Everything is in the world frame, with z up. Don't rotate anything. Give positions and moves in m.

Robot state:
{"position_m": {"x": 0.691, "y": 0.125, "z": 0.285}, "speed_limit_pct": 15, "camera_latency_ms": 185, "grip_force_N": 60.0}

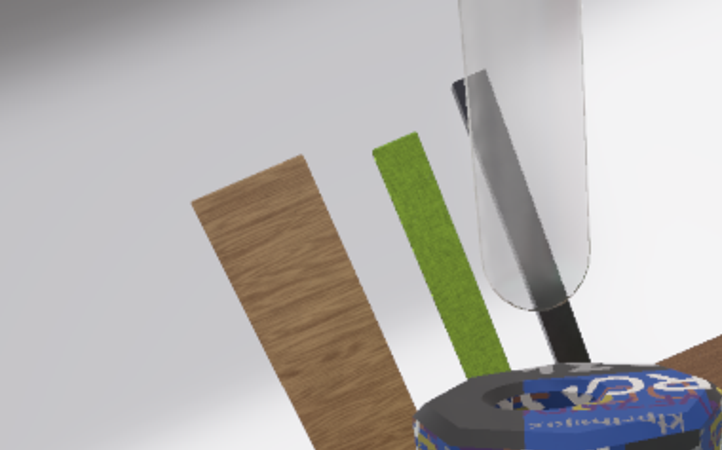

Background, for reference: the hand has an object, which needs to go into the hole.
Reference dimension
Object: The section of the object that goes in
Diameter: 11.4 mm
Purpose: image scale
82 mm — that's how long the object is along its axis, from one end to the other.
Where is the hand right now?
{"x": 0.691, "y": 0.125, "z": 0.285}
